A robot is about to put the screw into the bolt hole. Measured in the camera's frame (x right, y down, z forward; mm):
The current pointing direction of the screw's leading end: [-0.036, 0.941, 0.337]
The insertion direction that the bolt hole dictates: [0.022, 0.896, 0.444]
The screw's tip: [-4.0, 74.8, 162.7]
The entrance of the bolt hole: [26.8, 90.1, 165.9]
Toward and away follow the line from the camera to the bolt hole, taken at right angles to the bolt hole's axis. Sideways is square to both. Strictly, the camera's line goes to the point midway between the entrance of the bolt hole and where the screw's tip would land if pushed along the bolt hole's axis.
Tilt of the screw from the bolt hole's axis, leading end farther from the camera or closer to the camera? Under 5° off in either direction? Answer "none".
closer

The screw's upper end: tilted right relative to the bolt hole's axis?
yes

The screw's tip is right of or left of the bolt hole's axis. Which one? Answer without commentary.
left

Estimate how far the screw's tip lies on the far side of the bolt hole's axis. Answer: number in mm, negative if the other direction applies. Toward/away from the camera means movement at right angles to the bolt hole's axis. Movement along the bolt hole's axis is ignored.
1.7
